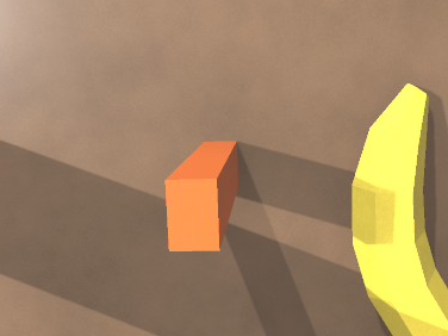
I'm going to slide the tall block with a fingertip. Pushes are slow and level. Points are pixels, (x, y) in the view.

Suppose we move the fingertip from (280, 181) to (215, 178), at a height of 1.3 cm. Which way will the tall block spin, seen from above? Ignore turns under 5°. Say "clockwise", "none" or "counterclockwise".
clockwise
